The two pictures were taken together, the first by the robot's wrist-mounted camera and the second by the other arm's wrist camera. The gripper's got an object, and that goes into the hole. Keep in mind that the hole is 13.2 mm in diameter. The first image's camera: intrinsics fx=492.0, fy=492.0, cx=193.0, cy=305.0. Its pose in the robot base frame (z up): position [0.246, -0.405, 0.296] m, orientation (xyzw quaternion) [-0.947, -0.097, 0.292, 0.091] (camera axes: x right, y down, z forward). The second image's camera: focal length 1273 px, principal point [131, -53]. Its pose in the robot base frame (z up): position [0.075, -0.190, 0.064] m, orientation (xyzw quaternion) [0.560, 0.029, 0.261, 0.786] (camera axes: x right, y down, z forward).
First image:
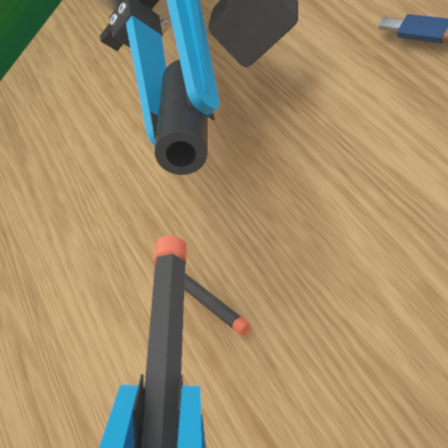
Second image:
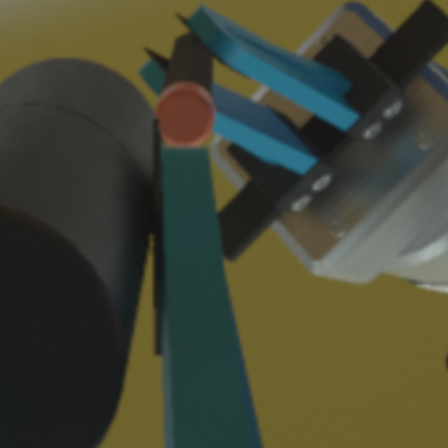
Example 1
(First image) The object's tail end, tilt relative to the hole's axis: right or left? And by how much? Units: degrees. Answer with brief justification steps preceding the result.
Leading end at [171, 244]
50 mm back along its center line: [162, 382]
If it were straight, that would be at [162, 382]
The difference has a component of 0.0 px left
At about 3.79 px/mm, that's 0.0 / 3.79 = 0.0 mm
Its tail end leans asin(0.0 / 50) = 0° that way
Final answer: 0°

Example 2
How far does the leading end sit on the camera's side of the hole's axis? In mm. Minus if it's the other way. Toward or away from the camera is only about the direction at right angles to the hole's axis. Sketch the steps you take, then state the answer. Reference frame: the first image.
The first image: leading end at [171, 244], hole at [180, 154]
The second image: leading end at [184, 120], hole at [67, 153]
Let g be the gap along the axis, d the offset away from the first image's camera, and s the offset to the right in the first image
s ≈ -1.8 mm
In the first image it looks 28.2 mm out along the axis: 0.59 g + 0.81 d + 0.01 s = 28.2
In the second image it looks 15.4 mm across the axis (right is positive): -0.98 d + 0.21 s = 15.4
Solving: g = 69.9 mm, d = -16.1 mm
Final answer: 16.1

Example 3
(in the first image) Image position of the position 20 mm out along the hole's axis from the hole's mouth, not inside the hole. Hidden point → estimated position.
[179, 184]

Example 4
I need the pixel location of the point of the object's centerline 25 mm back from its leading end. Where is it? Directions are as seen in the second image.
[188, 91]

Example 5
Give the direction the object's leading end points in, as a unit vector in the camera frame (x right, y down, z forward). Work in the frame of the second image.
[-0.07, 0.09, -0.99]

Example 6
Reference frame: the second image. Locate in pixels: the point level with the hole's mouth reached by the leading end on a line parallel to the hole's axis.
[165, 249]

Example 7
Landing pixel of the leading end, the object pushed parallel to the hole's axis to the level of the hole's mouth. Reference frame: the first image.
[178, 120]

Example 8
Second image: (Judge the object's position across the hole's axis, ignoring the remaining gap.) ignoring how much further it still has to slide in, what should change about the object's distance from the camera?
make it closer

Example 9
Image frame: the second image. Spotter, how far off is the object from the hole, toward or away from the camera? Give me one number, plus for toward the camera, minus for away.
-7.7 mm
